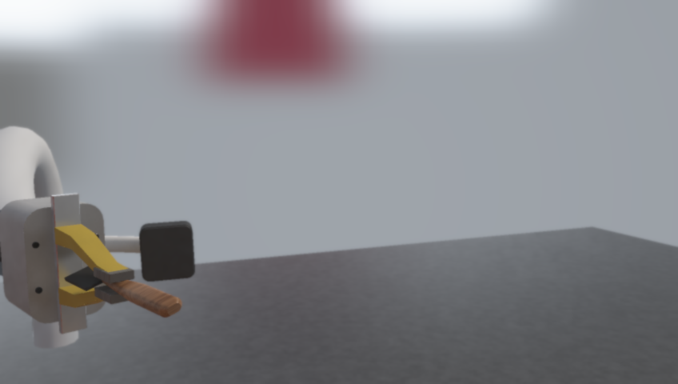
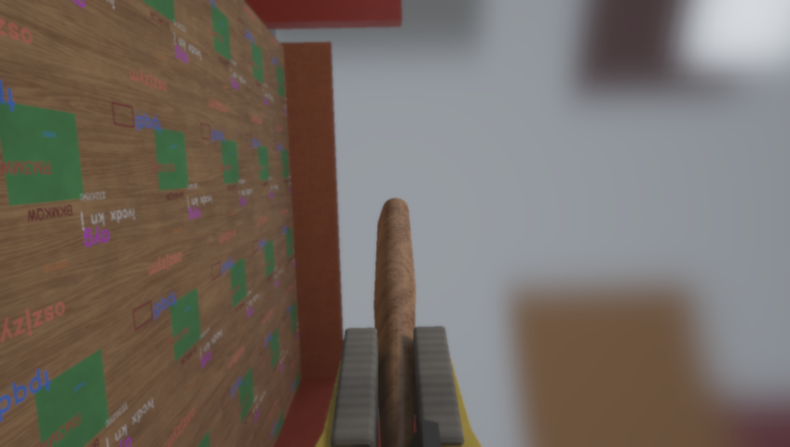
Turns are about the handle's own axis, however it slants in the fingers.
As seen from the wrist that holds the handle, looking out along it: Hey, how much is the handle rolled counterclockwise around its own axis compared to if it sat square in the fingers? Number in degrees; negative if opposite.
-18
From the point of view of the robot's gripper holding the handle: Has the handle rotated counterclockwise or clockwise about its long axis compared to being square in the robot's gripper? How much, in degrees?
clockwise, 18°
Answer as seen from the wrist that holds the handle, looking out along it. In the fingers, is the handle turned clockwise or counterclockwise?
clockwise
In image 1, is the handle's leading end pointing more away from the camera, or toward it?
toward
